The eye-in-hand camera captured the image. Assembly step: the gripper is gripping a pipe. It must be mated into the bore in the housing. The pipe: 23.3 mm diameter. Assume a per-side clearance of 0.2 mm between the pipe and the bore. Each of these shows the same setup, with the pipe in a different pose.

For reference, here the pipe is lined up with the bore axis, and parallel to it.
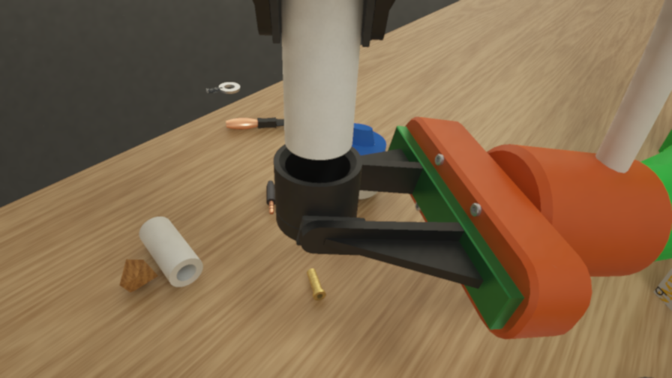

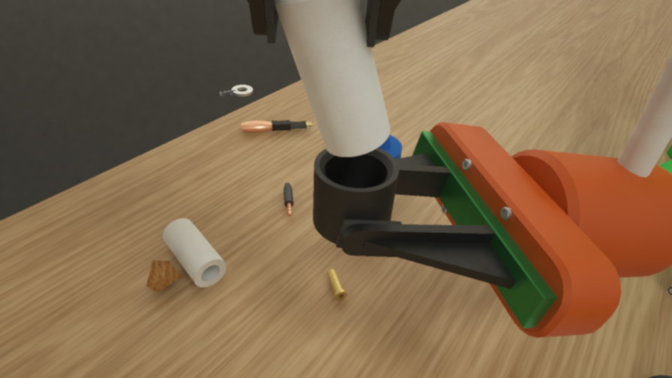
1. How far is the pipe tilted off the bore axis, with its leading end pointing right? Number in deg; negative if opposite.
18.1

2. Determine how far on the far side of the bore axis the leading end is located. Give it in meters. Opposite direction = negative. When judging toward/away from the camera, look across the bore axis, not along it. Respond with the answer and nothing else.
-0.003

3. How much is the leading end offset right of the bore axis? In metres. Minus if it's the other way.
-0.001
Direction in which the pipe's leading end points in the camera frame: [0.27, 0.74, 0.61]

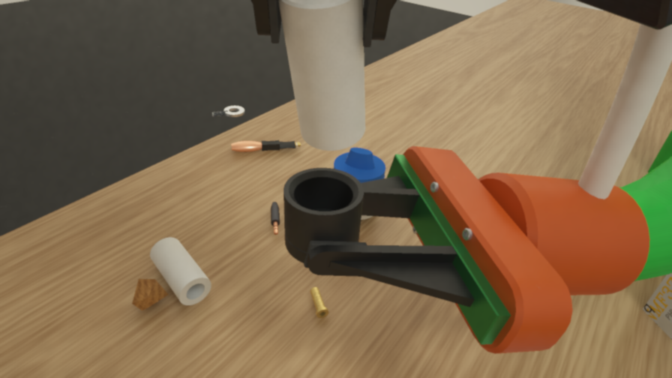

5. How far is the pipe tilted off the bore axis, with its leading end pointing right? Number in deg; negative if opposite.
6.3

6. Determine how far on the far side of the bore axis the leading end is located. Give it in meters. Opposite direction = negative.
0.000

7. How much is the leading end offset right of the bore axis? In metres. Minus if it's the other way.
0.002
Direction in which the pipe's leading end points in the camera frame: [0.07, 0.65, 0.76]

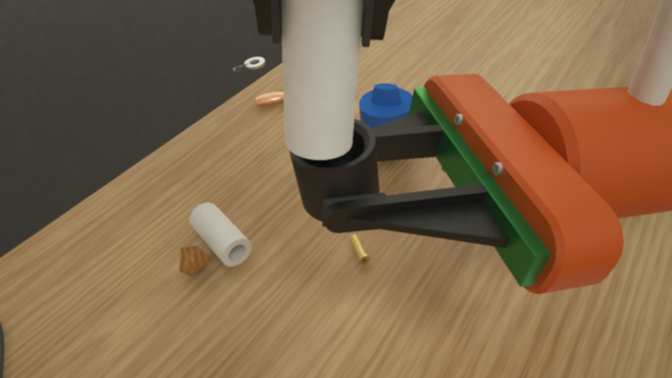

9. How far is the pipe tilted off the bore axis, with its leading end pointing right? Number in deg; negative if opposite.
-10.6

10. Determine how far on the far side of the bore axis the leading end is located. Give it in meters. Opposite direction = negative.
-0.006

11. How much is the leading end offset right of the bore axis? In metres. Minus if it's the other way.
-0.005
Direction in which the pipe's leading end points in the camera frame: [-0.05, 0.79, 0.61]
